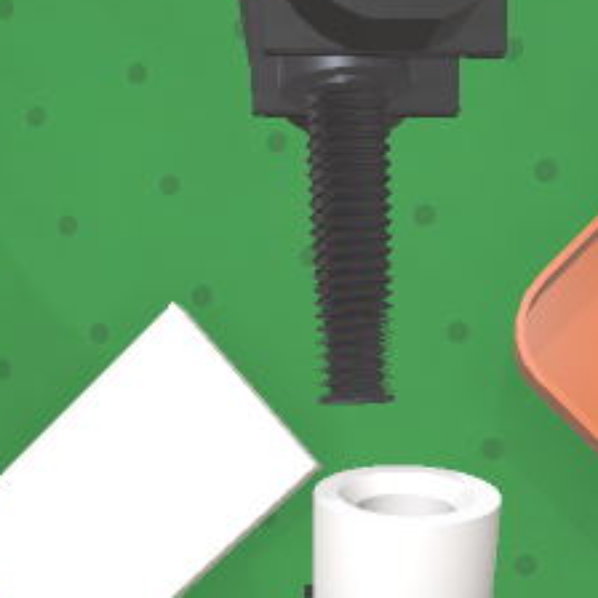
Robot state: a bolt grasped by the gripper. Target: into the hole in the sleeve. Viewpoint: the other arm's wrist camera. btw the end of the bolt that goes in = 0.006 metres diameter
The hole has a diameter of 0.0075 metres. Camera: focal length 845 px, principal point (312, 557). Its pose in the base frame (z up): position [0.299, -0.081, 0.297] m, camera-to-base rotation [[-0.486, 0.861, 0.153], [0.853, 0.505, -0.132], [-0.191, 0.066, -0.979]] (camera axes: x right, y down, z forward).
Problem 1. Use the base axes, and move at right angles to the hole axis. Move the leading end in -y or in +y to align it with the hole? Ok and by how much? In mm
4 mm +y
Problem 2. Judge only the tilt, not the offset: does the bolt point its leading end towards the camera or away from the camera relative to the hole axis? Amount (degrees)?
10° towards
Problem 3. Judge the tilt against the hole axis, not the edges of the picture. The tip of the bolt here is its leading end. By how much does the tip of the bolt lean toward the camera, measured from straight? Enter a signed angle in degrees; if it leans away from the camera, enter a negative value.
10°
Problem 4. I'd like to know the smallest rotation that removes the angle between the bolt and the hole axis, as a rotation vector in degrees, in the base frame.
[-6, 8, -4]
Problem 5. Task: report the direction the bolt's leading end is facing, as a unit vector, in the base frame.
[0.85, 0.50, -0.16]
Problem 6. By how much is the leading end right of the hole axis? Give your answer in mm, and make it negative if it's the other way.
-4
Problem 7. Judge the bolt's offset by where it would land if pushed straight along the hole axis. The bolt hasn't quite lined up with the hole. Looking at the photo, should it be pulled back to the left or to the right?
It should be pulled back to the right.
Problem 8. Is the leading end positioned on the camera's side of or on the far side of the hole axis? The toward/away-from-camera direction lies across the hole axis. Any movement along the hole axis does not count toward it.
far side
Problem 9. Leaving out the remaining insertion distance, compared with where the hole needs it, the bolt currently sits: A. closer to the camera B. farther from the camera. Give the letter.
B
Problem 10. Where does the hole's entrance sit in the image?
(406, 492)
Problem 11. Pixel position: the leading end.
(356, 402)
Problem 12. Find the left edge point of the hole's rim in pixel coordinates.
(356, 491)
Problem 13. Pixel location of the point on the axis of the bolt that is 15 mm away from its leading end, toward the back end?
(349, 186)
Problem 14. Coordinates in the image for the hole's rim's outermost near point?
(407, 509)
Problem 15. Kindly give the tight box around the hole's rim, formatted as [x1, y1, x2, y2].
[356, 477, 457, 509]
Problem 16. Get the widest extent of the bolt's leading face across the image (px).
77
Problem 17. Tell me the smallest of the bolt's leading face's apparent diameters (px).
3
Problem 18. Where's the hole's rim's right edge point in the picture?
(457, 494)
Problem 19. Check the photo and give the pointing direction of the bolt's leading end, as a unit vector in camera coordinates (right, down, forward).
[0.04, 0.98, 0.22]
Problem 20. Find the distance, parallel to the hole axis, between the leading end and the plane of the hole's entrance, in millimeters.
6 mm
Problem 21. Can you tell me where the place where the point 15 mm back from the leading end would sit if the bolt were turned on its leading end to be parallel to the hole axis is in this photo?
(361, 181)
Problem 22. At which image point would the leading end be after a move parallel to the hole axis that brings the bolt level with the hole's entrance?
(354, 481)
